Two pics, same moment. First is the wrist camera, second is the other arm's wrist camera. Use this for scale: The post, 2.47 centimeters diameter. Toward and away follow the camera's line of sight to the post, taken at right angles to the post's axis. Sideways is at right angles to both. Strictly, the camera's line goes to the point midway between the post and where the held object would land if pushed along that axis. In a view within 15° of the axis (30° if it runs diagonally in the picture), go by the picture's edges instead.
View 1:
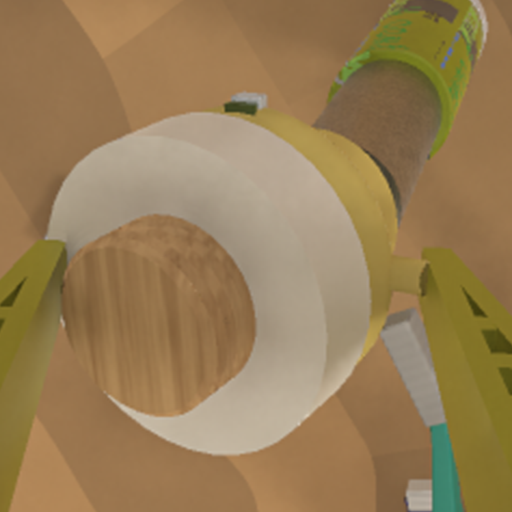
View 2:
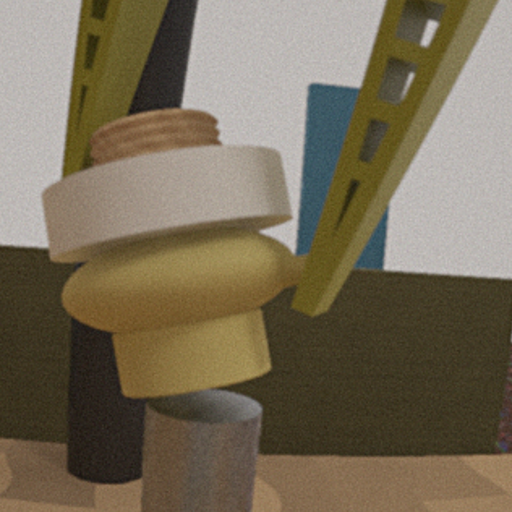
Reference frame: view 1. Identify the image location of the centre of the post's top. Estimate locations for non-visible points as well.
[335, 205]

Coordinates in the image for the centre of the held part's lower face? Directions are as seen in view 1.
[318, 213]

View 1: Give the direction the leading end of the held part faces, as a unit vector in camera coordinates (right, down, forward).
[0.54, -0.40, 0.74]

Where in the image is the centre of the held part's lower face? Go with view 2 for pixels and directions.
[197, 381]

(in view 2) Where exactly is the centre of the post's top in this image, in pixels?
[204, 404]

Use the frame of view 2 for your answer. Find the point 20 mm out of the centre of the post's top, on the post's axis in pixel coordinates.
[211, 312]

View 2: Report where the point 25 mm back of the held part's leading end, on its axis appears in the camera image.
[176, 266]

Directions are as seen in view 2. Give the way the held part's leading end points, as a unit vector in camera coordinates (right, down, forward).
[0.17, 0.98, -0.05]

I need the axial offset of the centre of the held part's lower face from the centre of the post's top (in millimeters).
4.6

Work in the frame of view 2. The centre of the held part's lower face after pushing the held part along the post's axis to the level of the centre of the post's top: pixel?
[195, 402]

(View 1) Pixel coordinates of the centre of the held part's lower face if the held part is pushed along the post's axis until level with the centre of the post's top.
[324, 204]

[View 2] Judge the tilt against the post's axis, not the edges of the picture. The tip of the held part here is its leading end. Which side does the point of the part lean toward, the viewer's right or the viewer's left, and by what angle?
The viewer's right, 14°

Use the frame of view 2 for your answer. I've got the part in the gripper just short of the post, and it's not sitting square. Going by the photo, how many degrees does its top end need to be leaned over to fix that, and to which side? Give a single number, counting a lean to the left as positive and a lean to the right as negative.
-14°

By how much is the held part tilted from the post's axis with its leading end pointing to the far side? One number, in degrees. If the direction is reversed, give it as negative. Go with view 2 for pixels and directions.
-9

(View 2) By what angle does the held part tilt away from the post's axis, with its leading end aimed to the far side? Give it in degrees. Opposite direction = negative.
-9

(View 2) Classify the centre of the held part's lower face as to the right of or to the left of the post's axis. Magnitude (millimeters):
1.8 mm left

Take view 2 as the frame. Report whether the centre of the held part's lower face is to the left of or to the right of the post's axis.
Left
